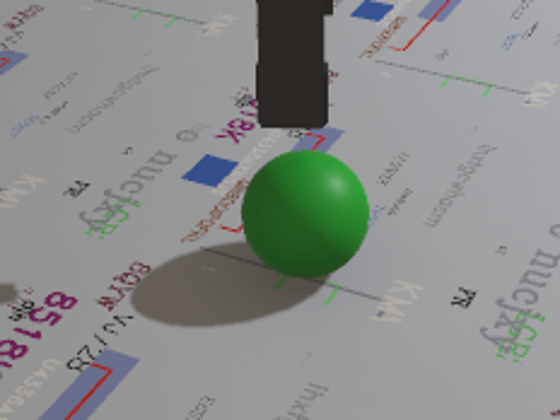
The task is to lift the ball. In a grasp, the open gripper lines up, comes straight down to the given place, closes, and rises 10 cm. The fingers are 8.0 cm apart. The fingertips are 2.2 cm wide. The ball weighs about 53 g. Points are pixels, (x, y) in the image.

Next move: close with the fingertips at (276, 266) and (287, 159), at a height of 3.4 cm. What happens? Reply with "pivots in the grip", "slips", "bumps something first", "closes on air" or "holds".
holds
